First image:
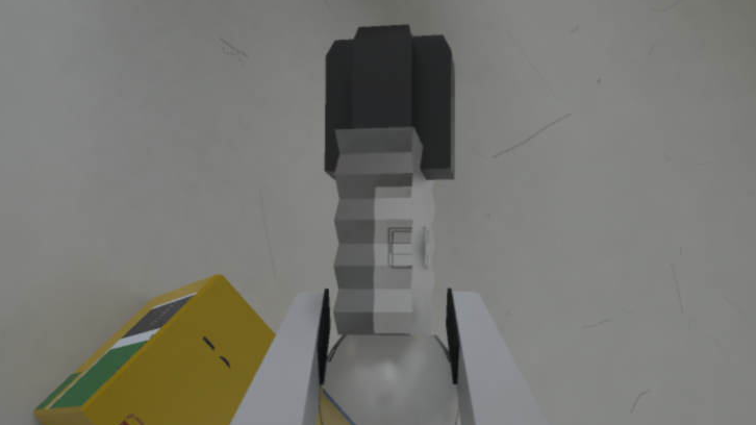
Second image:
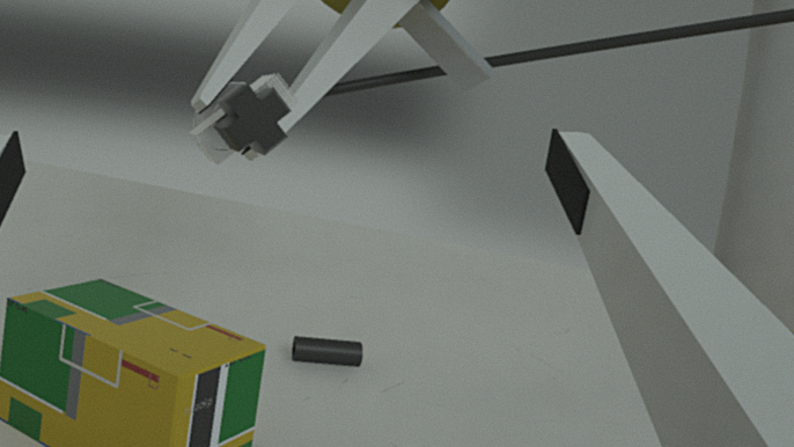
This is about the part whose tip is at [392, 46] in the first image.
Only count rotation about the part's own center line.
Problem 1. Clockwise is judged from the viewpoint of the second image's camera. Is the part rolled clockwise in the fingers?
yes
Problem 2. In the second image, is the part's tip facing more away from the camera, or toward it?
toward
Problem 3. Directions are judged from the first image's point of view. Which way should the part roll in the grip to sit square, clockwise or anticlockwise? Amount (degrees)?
9° clockwise
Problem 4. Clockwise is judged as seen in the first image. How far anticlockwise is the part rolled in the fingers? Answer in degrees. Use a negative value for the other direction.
9
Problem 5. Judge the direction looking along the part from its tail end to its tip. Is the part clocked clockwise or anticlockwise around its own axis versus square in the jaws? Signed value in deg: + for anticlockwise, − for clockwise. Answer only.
9
